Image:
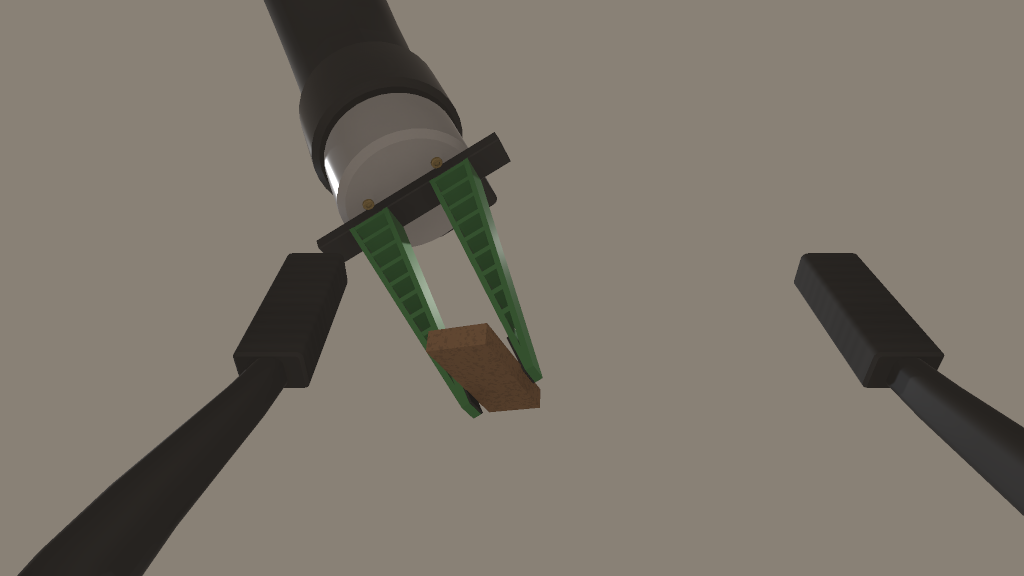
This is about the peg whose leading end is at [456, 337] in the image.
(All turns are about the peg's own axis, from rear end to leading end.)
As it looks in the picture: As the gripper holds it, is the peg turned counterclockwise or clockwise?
Clockwise
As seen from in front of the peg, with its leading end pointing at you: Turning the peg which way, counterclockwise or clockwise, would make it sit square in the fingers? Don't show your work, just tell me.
Counterclockwise
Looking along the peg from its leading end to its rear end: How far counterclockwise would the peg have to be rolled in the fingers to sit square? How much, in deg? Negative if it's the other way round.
27
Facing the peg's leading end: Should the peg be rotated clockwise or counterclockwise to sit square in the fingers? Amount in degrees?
Counterclockwise, 27°
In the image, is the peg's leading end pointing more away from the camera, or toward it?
Toward
